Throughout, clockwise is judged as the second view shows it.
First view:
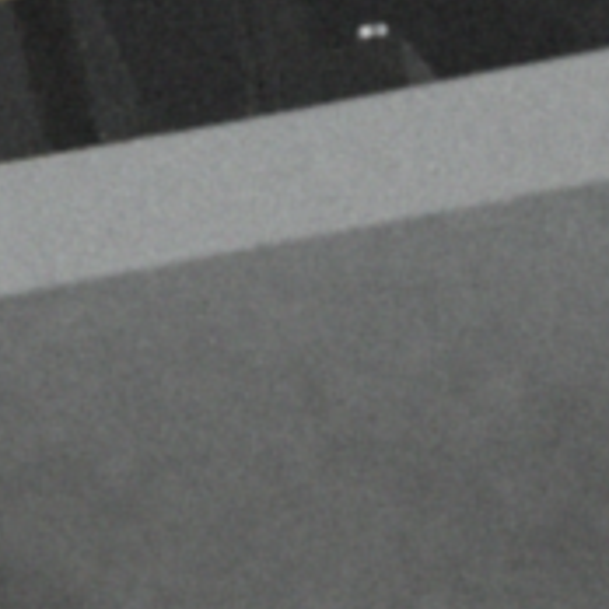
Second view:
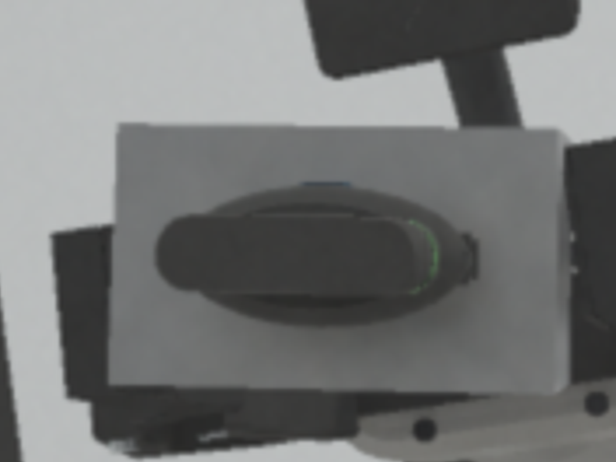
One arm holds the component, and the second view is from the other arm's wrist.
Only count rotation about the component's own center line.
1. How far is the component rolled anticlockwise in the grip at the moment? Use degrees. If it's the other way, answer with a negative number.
-10
